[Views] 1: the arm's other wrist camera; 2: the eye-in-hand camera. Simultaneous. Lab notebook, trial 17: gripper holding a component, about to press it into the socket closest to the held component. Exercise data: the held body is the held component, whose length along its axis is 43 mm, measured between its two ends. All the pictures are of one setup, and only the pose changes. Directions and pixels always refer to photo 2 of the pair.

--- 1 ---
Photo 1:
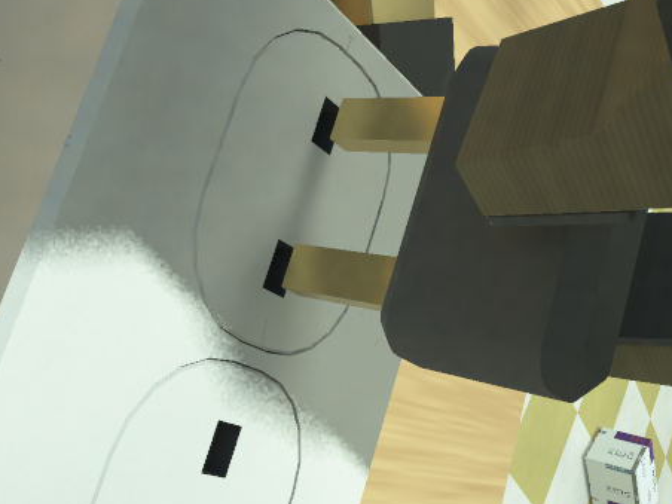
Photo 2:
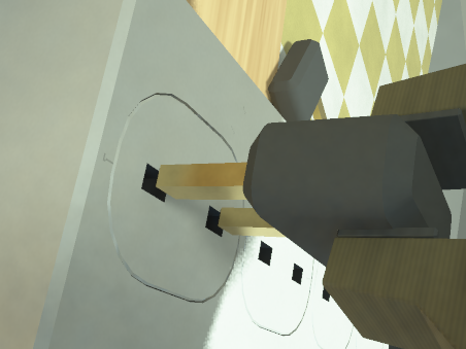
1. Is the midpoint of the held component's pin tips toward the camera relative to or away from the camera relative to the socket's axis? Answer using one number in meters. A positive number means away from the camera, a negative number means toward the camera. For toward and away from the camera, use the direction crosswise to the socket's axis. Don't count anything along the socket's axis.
-0.0002
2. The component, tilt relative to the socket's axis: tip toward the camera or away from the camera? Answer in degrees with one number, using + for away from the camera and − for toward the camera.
0
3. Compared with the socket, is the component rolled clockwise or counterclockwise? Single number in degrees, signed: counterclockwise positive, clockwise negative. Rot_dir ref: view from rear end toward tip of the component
0
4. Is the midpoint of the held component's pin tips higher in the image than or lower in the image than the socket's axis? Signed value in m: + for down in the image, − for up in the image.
-0.0001
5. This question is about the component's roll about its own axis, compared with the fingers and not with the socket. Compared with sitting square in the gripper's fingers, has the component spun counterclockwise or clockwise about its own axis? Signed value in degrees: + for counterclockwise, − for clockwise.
+17
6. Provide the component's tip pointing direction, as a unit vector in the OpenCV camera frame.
[-0.86, -0.04, 0.51]
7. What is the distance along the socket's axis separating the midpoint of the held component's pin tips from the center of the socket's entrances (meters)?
0.0024 m

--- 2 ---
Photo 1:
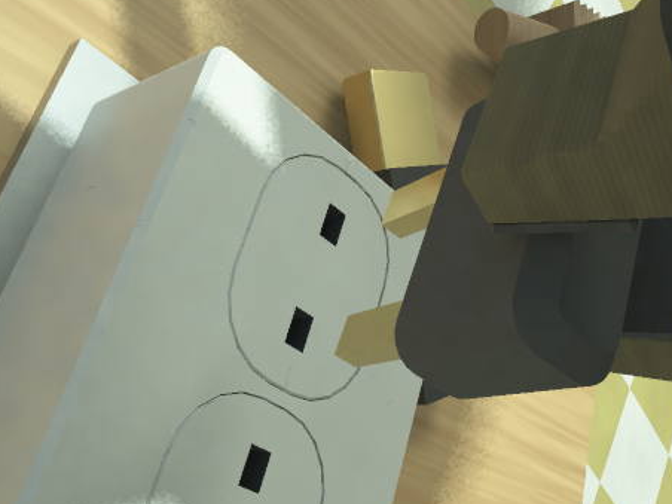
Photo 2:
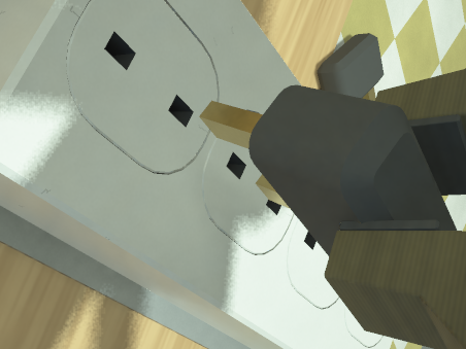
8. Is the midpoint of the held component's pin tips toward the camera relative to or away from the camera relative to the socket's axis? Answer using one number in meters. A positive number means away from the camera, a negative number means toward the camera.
+0.0002
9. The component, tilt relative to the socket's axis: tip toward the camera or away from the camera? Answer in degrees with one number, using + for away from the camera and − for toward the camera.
+9
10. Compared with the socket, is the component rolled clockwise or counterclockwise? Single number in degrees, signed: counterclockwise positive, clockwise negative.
-4
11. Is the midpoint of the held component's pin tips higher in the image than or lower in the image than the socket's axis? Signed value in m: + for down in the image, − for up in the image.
+0.0150
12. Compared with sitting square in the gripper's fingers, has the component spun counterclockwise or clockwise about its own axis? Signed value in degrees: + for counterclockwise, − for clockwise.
+4
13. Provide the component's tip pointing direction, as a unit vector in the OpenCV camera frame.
[-0.61, -0.34, 0.71]
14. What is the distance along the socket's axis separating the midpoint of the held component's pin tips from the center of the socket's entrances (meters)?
0.0273 m

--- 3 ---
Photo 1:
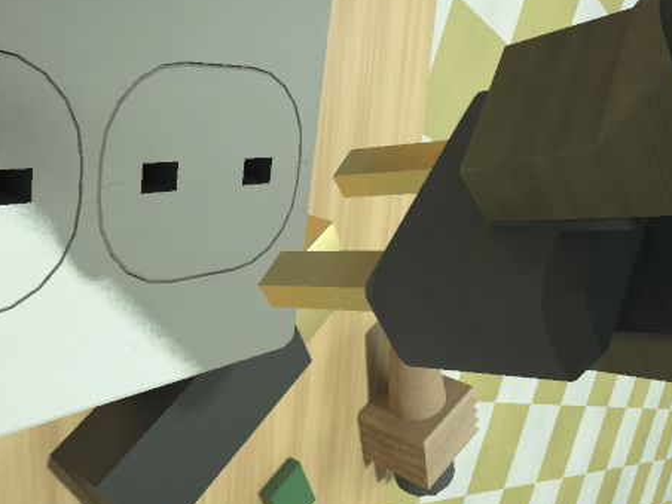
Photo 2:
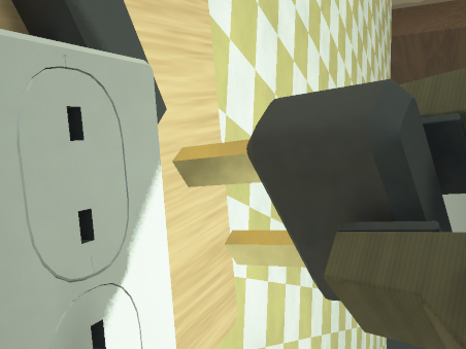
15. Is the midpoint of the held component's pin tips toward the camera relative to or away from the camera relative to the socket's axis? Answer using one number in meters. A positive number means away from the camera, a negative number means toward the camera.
+0.0016
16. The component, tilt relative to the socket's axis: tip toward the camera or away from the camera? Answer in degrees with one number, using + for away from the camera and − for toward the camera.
+15
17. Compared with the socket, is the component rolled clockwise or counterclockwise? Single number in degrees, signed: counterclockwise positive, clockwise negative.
+36
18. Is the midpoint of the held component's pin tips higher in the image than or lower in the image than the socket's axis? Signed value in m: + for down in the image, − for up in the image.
+0.0079
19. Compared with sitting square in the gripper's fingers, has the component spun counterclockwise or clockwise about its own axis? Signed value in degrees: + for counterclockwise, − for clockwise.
-10
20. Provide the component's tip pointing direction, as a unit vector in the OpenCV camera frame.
[-0.80, 0.00, 0.60]
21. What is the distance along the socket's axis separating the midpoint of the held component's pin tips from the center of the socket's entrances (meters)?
0.0291 m
